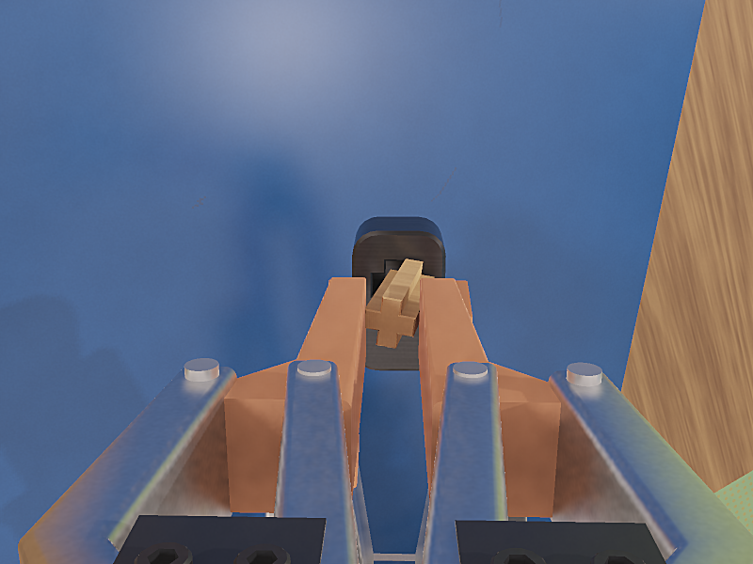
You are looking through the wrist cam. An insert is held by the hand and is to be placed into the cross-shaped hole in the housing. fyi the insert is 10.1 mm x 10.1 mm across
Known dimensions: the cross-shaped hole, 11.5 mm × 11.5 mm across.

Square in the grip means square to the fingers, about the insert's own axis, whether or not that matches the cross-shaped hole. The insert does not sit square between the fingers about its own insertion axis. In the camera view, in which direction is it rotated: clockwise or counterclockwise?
Clockwise
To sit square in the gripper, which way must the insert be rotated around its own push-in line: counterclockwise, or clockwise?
It must be rotated counterclockwise, by 7 degrees.
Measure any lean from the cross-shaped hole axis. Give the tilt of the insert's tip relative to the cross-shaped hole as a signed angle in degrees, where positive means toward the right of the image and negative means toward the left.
+10°
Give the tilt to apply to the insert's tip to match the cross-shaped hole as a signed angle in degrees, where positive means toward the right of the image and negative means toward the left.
-10°
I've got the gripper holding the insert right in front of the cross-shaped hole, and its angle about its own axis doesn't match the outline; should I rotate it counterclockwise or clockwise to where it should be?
Rotate it 7° counterclockwise.
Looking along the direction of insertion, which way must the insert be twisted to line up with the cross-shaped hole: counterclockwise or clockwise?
counterclockwise
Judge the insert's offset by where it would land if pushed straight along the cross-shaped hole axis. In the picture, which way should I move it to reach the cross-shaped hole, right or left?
left
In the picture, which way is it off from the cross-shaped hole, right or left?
right
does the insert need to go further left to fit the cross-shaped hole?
yes
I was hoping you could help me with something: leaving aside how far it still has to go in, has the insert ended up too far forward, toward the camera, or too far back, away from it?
forward
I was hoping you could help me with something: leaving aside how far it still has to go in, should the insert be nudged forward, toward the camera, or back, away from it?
back
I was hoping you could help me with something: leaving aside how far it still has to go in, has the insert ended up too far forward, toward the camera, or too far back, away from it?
forward
